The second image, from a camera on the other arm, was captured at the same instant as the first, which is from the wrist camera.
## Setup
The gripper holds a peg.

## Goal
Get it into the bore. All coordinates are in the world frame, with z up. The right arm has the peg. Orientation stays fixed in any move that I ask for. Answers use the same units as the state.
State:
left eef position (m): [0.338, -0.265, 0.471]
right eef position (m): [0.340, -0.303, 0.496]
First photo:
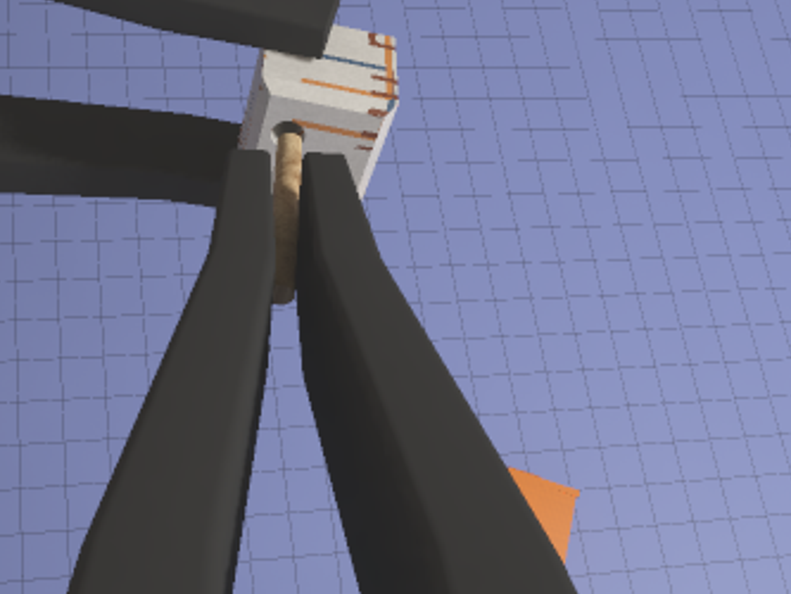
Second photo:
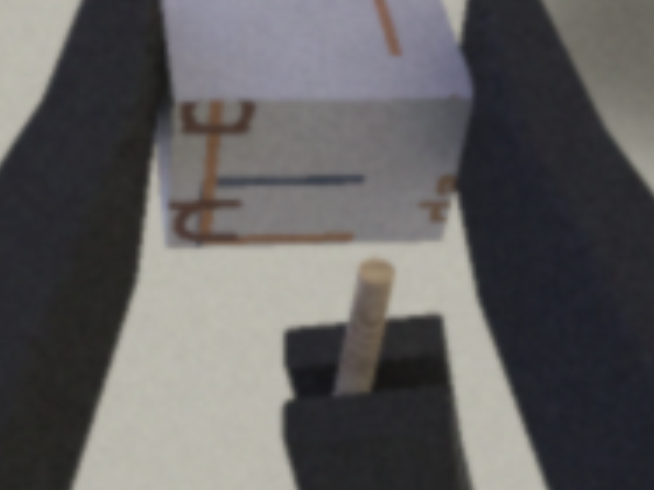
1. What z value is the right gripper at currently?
0.496
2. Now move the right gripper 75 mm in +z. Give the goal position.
[0.340, -0.303, 0.571]
